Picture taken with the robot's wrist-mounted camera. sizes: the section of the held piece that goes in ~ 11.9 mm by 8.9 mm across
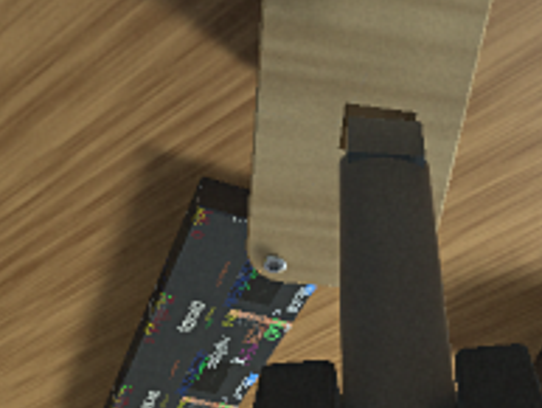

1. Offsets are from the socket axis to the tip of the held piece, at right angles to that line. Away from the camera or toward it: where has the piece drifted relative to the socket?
Toward it

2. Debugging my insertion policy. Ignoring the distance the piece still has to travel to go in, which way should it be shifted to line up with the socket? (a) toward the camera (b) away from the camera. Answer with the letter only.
b

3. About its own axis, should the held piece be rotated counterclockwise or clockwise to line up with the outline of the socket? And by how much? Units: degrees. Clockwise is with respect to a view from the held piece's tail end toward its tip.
clockwise, 4 degrees

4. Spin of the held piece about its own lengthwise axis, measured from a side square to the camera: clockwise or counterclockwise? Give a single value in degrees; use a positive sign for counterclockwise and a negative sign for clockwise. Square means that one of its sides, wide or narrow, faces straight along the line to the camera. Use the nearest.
-8

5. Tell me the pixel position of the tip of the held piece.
[382, 141]

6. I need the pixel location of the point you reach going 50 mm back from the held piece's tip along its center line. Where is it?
[396, 360]

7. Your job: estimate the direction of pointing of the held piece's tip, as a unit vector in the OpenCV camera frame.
[-0.10, -0.73, 0.68]

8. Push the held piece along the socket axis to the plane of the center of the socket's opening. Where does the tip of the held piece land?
[380, 108]
